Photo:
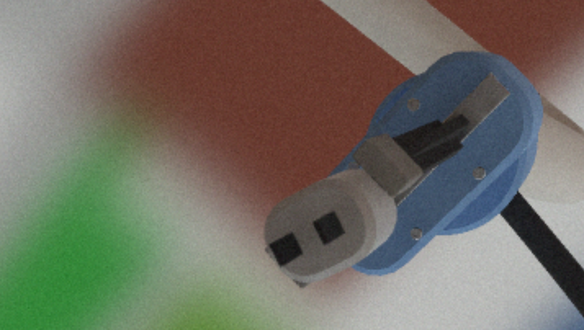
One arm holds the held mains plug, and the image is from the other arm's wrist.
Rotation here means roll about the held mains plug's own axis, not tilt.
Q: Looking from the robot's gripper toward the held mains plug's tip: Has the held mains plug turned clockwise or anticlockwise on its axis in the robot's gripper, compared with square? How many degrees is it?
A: Anticlockwise, 18°

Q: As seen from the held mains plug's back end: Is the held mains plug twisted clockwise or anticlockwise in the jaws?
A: Anticlockwise

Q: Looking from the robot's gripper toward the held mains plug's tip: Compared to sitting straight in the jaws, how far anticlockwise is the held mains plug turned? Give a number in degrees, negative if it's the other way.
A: 18
